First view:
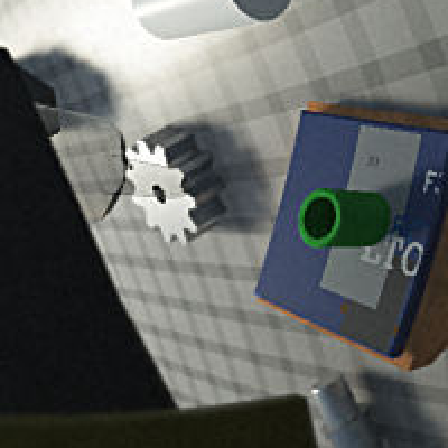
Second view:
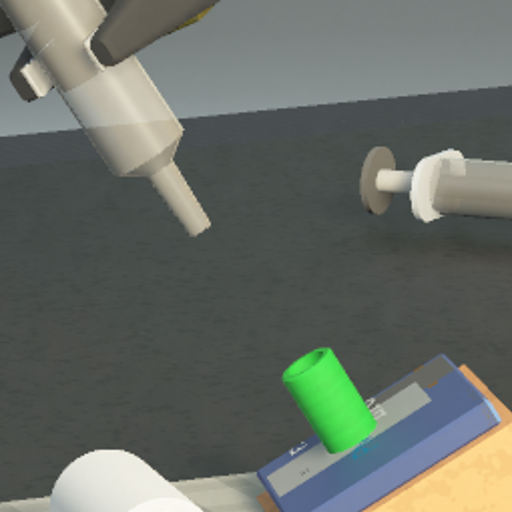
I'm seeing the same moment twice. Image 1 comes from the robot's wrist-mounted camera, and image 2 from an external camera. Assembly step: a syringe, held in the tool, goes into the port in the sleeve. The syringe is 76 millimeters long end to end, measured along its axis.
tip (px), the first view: (179, 183)
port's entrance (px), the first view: (319, 218)
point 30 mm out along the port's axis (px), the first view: (177, 209)
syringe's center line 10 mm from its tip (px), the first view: (122, 175)
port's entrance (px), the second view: (305, 363)
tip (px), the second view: (200, 229)
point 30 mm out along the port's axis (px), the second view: (206, 206)
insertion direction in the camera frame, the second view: [0.54, 0.80, 0.26]
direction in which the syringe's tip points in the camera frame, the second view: [0.56, 0.80, 0.21]
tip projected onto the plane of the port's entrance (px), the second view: (293, 376)
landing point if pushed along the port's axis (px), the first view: (310, 196)

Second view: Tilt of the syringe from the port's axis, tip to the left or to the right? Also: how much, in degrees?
1 degree right

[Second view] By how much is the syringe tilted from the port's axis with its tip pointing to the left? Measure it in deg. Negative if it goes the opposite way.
-1

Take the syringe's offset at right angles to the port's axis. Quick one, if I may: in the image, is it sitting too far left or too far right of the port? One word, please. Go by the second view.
left

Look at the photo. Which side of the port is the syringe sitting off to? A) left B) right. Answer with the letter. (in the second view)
A

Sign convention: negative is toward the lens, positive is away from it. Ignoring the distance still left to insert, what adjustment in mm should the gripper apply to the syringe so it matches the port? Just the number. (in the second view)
3.0

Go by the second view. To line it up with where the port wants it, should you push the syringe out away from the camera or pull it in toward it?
Push out

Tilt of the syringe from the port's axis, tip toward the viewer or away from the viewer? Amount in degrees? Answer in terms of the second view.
3 degrees toward

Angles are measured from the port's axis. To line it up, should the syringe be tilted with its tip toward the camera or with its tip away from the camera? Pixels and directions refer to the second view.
Tilt it 3° with its tip away from the camera.
